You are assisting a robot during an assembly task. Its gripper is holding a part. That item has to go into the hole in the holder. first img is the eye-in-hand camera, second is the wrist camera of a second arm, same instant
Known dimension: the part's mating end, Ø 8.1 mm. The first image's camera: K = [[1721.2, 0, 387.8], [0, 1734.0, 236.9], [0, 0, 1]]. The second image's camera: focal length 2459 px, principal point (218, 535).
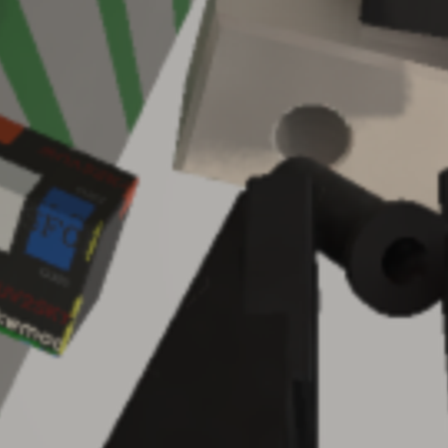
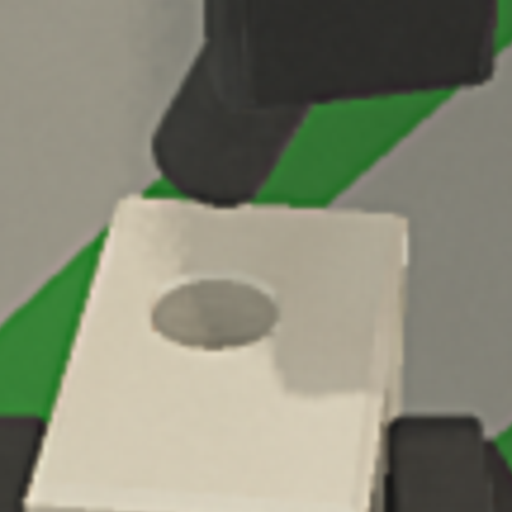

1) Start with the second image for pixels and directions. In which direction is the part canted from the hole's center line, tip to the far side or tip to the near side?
Far side
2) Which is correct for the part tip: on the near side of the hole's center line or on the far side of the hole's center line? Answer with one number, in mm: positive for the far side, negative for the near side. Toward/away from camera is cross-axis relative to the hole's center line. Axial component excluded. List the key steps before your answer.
The second image: tip at (208, 159), hole at (214, 309)
The first image: tip at (297, 192), hole at (312, 139)
Let g be the gap along the axis, d the offset away from the second image's camera, and s the offset to the right in the second image
s ≈ -0.3 mm
In the second image it looks 10.0 mm out along the axis: 0.82 g + 0.57 d = 10.0
In the first image it looks -1.5 mm across the axis (right is positive): -0.99 d + 0.11 s = -1.5
Solving: g = 11.2 mm, d = 1.5 mm
Answer: 1.5
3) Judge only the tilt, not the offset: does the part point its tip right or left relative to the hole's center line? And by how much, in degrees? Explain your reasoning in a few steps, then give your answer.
Tip at (208, 159)
10 mm back along its center line: (266, 61)
If it were straight, that would be at (206, 25)
The difference has a component of 59.5 px right
At about 15.65 px/mm, that's 59.5 / 15.65 = 3.8 mm
Its rear end leans asin(3.8 / 10) = 22° that way, so its tip points left
Answer: 22 degrees left
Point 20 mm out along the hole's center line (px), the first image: (310, 237)
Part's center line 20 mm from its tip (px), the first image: (358, 231)
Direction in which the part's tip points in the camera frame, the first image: [-0.35, -0.22, 0.91]
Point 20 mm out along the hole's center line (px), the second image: (211, 51)
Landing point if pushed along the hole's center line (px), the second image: (210, 297)
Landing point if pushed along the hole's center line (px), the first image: (299, 140)
